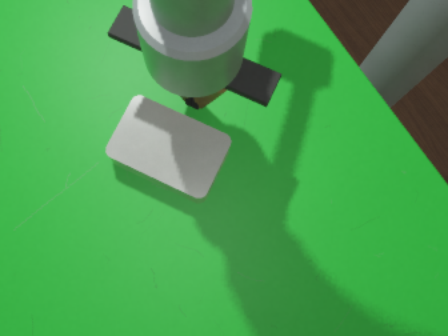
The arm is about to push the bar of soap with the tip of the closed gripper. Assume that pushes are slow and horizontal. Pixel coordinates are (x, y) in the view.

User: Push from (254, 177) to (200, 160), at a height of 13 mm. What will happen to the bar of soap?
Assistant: It slides along with almost no turn.
